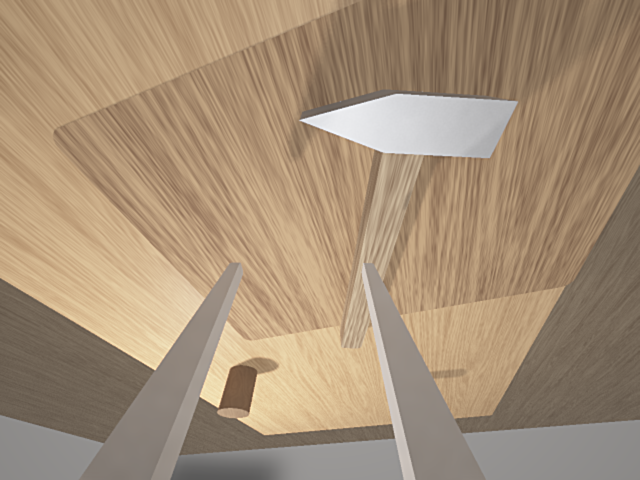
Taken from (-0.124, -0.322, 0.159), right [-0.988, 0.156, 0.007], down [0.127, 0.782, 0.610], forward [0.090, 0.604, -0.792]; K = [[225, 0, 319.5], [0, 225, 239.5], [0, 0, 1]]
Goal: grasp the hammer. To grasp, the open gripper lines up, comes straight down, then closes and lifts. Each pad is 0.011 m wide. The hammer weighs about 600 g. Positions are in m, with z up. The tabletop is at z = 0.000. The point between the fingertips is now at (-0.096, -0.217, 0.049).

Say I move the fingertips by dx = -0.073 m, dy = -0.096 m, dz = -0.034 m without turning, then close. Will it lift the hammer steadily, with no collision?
No

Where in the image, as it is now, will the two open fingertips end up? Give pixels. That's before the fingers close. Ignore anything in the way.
(328, 70) and (487, 72)

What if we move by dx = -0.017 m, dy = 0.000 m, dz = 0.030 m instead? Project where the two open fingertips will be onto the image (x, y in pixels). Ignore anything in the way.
(256, 300) and (399, 300)

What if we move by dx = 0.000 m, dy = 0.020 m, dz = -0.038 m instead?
(262, 252) and (356, 253)
